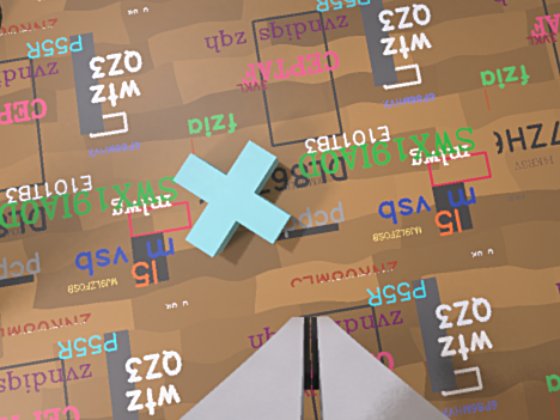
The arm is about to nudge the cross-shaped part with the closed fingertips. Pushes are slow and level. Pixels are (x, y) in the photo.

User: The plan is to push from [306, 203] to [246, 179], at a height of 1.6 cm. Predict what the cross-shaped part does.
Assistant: It slides, and turns counterclockwise by about 15° (seen from above).
